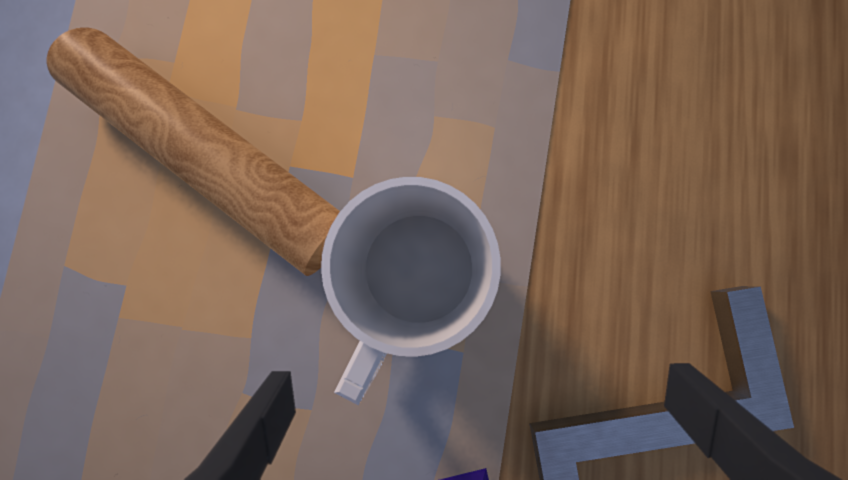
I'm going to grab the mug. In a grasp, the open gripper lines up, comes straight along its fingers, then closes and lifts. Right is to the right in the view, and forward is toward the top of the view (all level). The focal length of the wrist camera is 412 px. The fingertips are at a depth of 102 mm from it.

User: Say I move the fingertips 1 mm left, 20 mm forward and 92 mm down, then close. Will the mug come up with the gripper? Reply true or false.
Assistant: false

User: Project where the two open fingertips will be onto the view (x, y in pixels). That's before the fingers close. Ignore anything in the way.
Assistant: (357, 295) and (551, 290)

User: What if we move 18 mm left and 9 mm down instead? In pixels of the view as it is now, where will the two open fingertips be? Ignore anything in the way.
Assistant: (239, 381) and (577, 375)

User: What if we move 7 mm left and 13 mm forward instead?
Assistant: (266, 337) and (633, 329)

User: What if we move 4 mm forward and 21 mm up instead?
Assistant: (257, 399) and (726, 390)

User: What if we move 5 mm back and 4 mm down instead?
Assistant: (298, 405) and (657, 399)

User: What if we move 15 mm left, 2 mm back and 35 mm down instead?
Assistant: (284, 369) and (561, 363)

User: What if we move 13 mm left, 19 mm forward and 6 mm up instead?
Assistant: (234, 315) and (619, 306)

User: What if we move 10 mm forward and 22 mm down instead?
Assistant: (319, 338) and (623, 332)
